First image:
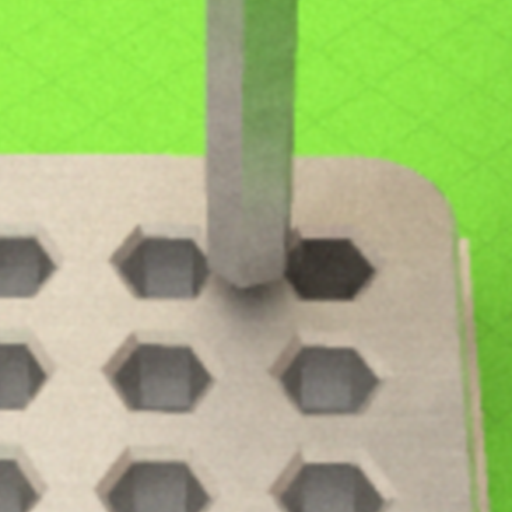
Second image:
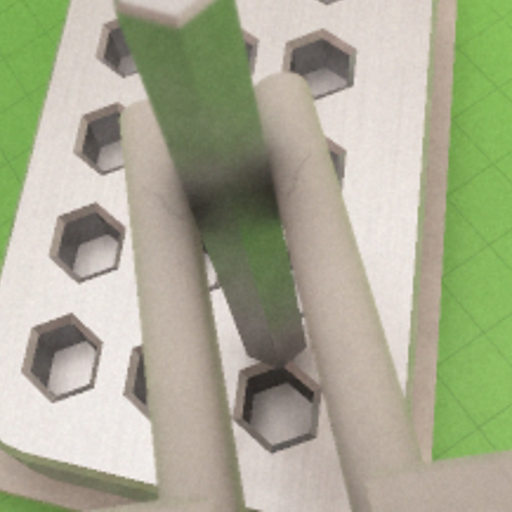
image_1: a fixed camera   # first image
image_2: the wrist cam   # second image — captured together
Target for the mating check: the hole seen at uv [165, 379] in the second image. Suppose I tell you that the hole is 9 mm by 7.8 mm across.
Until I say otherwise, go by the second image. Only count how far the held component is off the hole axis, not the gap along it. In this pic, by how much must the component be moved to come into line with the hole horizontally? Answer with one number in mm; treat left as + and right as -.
+14 mm
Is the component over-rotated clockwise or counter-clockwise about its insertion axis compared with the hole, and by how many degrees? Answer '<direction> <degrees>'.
counter-clockwise 20
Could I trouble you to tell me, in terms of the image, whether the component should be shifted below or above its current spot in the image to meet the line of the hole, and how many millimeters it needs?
Below, 4 mm
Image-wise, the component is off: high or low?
High
